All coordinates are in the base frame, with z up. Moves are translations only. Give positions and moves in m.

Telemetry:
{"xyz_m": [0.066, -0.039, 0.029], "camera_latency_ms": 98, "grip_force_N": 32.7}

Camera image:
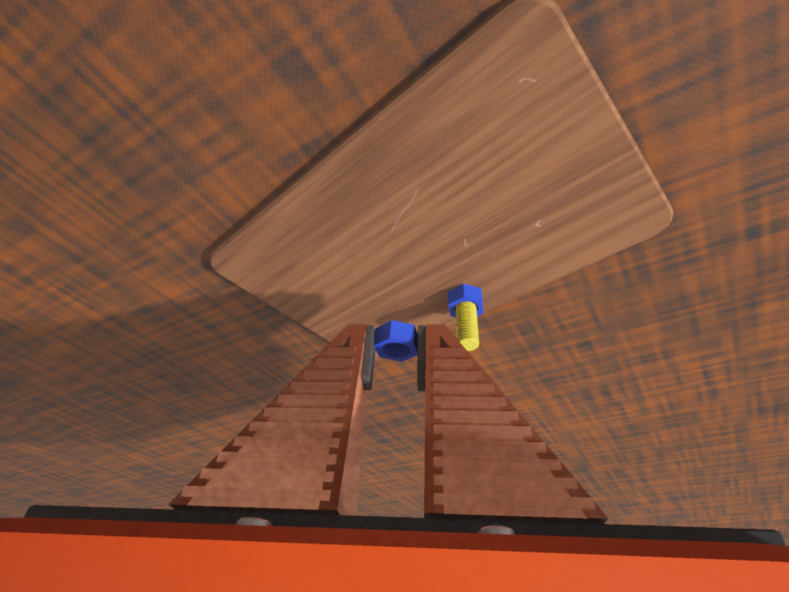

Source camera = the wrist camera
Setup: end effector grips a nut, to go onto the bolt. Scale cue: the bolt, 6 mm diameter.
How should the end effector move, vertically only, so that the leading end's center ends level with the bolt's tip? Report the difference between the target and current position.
[0.000, 0.000, -0.006]
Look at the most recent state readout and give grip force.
32.7 N
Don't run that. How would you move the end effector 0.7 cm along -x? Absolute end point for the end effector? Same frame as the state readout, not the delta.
[0.059, -0.039, 0.029]
